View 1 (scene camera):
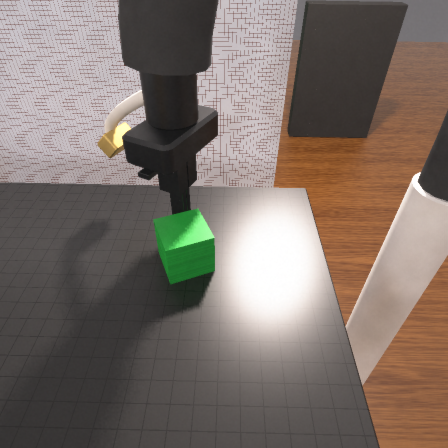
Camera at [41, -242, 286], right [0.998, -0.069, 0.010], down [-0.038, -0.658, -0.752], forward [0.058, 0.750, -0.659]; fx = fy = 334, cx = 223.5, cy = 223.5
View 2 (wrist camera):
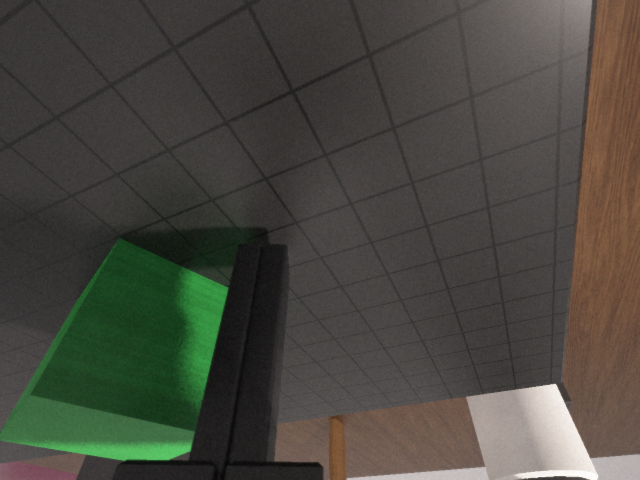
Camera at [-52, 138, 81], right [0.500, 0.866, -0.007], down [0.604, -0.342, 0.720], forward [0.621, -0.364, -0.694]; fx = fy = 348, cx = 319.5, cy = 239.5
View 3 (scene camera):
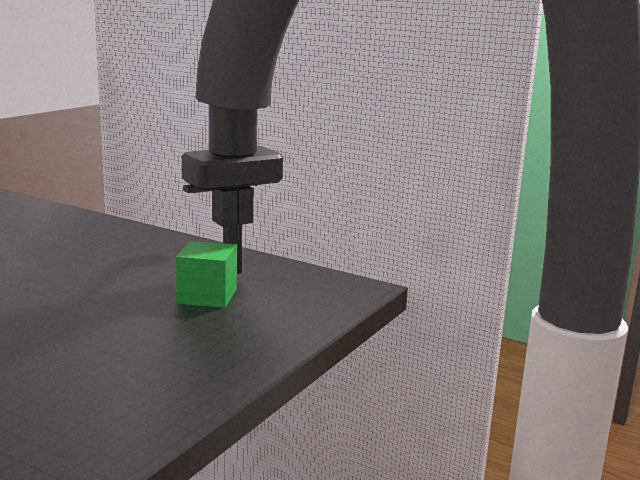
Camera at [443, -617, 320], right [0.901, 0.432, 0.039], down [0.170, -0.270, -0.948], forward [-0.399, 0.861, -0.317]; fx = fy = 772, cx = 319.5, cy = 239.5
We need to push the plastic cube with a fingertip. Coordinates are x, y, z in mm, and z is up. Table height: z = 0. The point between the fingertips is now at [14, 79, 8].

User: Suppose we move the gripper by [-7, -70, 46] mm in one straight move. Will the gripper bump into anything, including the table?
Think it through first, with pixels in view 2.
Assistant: Path of the gripper's tip: [265, 262] to [41, 442]
Height above the table: 8 mm to 54 mm
After 25 mm, a finger hits the plastic cube at [158, 423].
Answer: Yes
